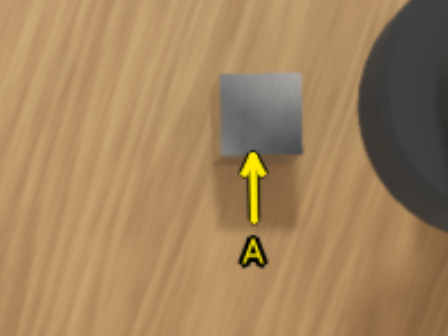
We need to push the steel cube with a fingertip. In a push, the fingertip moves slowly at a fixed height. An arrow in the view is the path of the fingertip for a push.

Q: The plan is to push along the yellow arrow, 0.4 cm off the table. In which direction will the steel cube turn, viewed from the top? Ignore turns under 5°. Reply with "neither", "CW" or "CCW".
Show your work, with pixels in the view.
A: The push goes from [254, 220] to [252, 155].
In the view, it goes mostly up.
The center of mass is at [255, 120]. Projected to the push's height, it's at [251, 124].
The push's line passes through the center of mass.
Pushing up, through the center of mass, slides it with almost no turn.
Answer: neither
